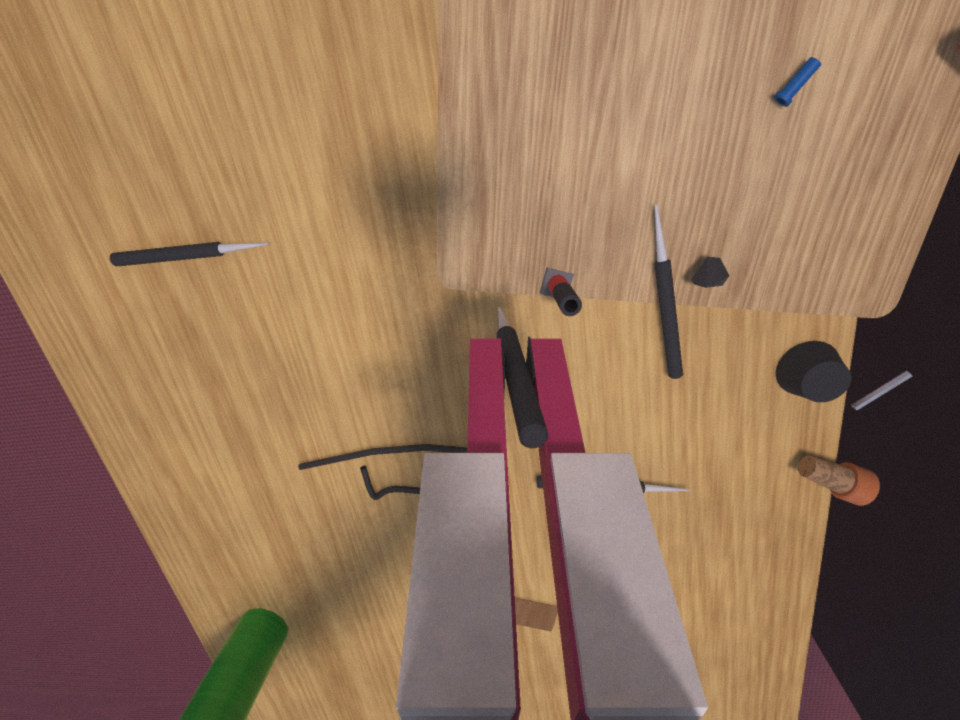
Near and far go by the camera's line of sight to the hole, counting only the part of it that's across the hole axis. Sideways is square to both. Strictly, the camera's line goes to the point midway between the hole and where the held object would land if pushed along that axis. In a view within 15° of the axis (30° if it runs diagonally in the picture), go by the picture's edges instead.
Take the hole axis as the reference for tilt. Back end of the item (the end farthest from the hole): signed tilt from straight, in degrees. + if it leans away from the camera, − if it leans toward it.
3.9°
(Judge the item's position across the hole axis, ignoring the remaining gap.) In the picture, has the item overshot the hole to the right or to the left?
It has overshot to the left.
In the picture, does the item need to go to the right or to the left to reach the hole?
It needs to go to the right.
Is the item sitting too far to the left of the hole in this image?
Yes
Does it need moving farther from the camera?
Yes.
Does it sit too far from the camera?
No.
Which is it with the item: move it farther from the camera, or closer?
Move it farther from the camera, 16.0 mm.
